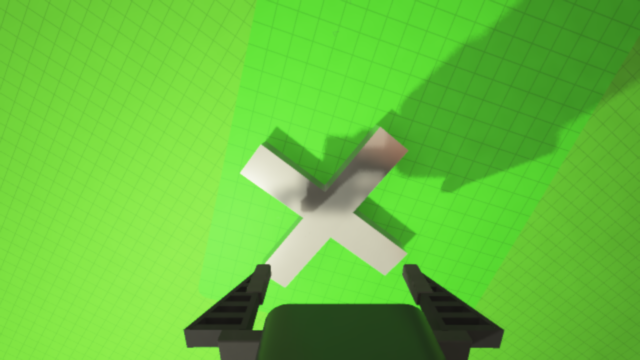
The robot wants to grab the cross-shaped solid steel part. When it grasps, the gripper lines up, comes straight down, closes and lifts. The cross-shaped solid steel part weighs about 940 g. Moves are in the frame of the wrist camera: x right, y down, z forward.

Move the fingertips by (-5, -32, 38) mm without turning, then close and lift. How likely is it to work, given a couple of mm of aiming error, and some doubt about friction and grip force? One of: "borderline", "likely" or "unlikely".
borderline

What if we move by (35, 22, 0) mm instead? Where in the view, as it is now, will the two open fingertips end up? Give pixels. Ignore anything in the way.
(326, 305) and (457, 305)

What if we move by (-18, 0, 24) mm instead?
(253, 258) and (367, 258)
